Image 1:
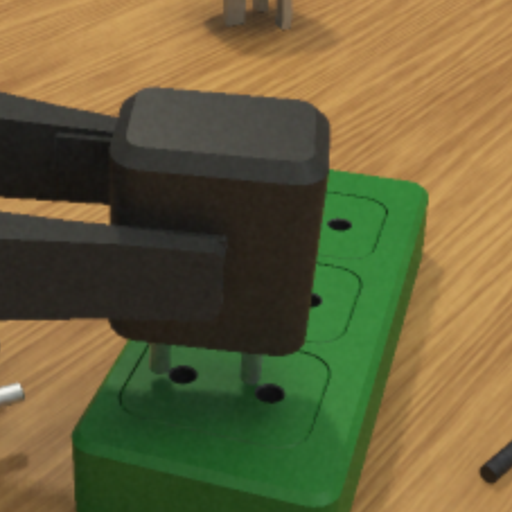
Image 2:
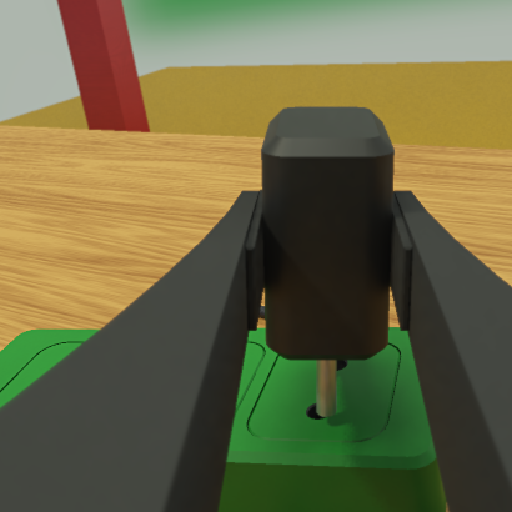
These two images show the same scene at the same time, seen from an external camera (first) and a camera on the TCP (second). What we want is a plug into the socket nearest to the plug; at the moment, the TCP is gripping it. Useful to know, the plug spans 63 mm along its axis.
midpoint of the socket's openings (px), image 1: (225,383)
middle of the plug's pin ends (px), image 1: (204,373)
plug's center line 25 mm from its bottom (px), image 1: (210,284)
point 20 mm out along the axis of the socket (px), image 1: (227,305)
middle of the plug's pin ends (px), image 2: (325,390)
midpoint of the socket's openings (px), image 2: (327,386)
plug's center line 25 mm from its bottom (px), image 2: (326,291)
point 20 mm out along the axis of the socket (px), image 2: (316,312)
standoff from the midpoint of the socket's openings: 2.1 mm
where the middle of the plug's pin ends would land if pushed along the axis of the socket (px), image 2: (327,397)
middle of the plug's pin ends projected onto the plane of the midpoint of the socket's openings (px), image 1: (204,381)

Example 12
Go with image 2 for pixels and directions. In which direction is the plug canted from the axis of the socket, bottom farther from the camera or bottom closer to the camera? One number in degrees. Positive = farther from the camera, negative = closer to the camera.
-3

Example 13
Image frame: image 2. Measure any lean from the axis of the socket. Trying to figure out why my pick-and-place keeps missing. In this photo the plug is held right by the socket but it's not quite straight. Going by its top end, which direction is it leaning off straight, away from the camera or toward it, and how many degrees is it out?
Away from the camera, 3°

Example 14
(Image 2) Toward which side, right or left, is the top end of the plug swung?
right

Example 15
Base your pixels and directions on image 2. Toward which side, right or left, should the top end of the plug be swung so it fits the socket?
left

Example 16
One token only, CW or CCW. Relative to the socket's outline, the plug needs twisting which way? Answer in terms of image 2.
CW

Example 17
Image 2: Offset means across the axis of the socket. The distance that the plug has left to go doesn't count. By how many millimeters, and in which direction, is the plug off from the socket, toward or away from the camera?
4.5 mm toward the camera
